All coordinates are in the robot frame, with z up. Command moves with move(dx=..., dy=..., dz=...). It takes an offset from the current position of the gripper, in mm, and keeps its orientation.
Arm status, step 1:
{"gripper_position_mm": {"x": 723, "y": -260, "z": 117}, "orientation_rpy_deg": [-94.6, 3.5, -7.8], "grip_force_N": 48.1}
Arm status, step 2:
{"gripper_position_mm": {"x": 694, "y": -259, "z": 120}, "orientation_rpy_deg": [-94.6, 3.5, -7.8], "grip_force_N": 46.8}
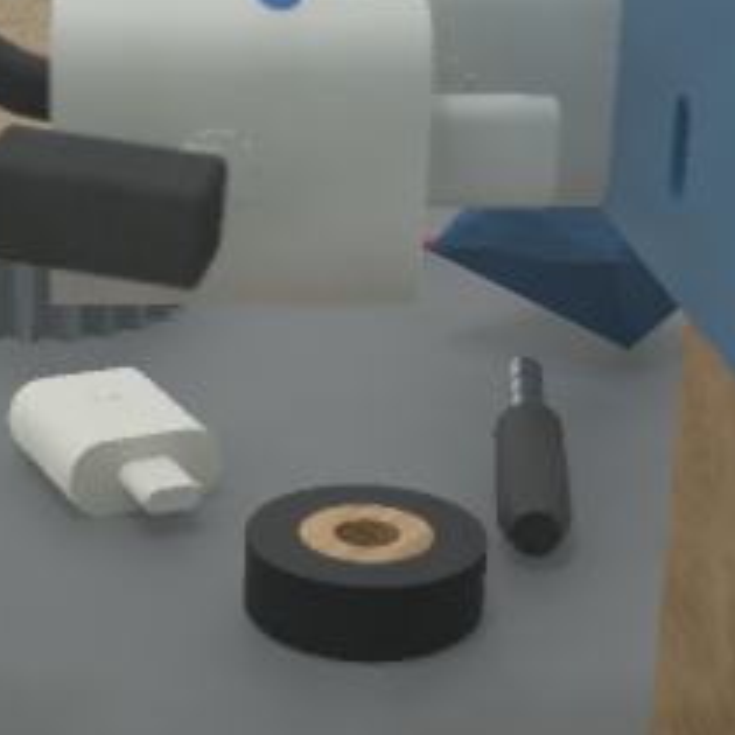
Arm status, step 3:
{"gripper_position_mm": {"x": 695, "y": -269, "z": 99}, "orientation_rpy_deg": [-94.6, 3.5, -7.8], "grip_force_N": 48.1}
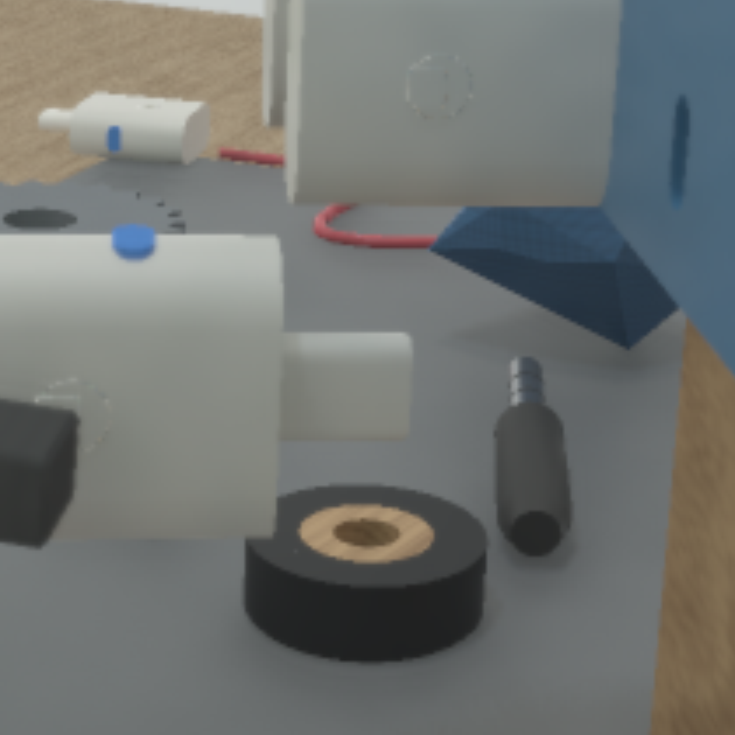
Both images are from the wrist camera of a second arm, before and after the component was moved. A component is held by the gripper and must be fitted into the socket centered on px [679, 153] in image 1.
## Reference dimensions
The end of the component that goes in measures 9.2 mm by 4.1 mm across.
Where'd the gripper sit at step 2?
{"x": 694, "y": -259, "z": 120}
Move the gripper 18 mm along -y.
move(dx=0, dy=-18, dz=0)
